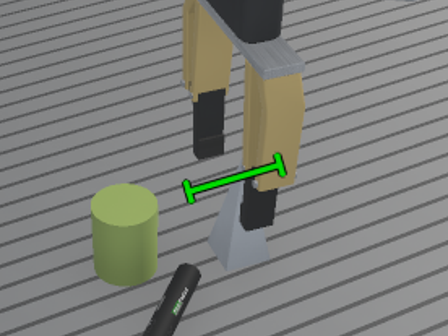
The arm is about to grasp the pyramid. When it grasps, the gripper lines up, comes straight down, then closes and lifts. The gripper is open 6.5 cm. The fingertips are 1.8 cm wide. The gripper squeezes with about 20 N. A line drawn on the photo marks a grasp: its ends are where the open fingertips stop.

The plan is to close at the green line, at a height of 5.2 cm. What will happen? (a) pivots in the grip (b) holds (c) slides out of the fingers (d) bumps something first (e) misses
b
